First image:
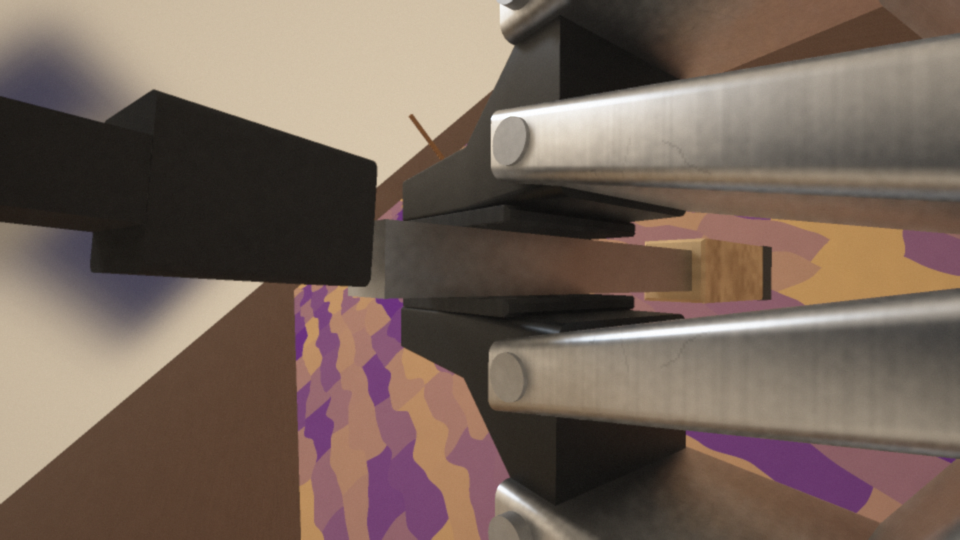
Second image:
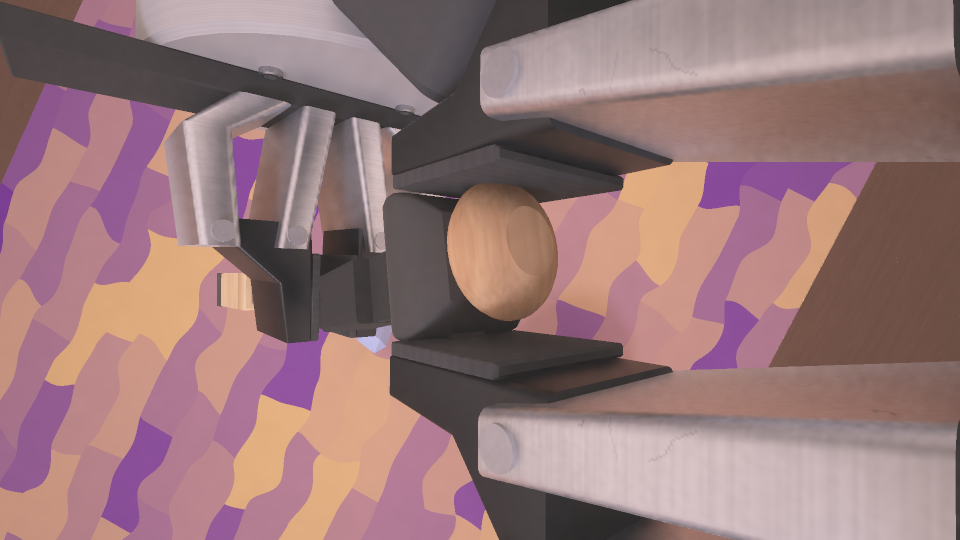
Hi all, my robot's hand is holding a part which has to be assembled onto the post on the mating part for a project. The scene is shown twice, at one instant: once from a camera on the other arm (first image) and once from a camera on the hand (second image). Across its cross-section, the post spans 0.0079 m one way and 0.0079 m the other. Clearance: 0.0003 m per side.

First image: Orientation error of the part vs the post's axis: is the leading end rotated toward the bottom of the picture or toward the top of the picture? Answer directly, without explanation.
down
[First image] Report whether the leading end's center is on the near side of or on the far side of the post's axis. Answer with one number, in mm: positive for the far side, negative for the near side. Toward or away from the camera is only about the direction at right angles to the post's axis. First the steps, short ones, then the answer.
The first image: leading end at x=337, y=226, post at x=365, y=259
The second image: leading end at x=347, y=302, post at x=355, y=298
Let g be the gap along the axis, d the offset away from the first image's camera, and s the offset downward in the first image
s ≈ -3.2 mm
In the first image it looks 2.9 mm out along the axis: 0.88 g + 0.47 d + 0.02 s = 2.9
In the second image it looks 1.0 mm across the axis (down is positive): 1.0 d - 0.02 s = 1.0
Solving: g = 2.9 mm, d = 0.9 mm
Answer: 0.9
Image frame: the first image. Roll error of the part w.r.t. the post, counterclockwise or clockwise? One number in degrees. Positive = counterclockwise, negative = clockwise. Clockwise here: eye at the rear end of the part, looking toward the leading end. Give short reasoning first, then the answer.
Across its leading end, its midline runs from x=333, y=286 to x=341, y=168
Matched to the post, that would run from x=333, y=286 to x=341, y=168
So it's rolled about 0°
Answer: 0
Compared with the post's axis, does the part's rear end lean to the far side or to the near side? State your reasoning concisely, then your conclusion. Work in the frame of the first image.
If it were straight, the part would be seen about 65° from end-on
It's seen about 55° from end-on
Its rear end leans 65 - 55 = 10° to the near side, so its leading end points to the far side
Answer: near side
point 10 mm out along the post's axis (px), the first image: x=266, y=256
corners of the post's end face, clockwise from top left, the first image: x=348, y=224, x=385, y=218, x=384, y=298, x=347, y=295
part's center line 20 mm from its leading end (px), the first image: x=93, y=184
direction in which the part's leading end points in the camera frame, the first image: [0.62, 0.07, 0.78]
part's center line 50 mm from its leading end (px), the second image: x=488, y=255
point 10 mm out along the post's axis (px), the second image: x=377, y=300
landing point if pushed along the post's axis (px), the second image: x=341, y=302
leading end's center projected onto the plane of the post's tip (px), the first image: x=362, y=228
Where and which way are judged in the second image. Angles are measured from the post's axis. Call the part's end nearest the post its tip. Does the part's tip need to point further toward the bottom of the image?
No
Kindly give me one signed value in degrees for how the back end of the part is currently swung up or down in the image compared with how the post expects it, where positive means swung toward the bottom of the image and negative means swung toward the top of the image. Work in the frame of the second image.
-10°
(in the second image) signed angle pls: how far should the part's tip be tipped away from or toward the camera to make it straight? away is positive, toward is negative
-4°
